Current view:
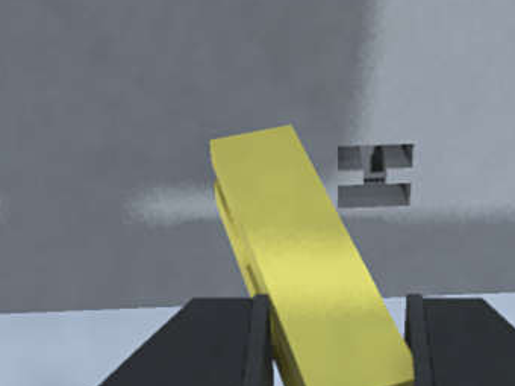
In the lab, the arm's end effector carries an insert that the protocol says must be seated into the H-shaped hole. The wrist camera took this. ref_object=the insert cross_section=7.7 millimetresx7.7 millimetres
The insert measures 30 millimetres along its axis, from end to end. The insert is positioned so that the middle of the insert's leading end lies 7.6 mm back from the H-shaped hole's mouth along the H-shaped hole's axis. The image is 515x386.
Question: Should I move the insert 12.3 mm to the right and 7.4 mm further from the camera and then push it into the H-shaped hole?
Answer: Not yet. Swing the insert's back end 16 deg to the left and 9 deg nearer to the camera, pivoting on its tip. Then make that move, and slide it straight in.
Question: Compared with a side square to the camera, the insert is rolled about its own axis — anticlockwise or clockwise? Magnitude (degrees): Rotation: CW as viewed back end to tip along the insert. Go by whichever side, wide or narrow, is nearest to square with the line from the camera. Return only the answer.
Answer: clockwise, 16 deg
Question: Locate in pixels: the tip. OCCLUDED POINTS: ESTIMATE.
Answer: [252, 165]
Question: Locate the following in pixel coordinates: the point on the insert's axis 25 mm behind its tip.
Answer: [342, 368]
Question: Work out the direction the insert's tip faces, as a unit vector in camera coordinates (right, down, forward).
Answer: [-0.34, -0.65, 0.68]
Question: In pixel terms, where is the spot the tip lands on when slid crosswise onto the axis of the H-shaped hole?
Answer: [382, 218]
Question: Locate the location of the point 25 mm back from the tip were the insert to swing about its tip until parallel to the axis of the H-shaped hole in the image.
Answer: [244, 353]
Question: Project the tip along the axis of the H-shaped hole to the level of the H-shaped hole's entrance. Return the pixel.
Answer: [254, 125]
